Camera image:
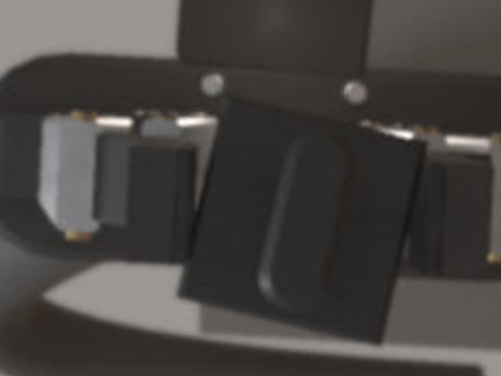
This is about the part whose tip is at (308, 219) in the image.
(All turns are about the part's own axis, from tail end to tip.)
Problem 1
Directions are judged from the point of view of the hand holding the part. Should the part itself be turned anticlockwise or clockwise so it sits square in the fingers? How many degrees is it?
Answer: clockwise, 10 degrees

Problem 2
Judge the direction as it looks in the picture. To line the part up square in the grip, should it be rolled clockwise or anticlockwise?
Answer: anticlockwise
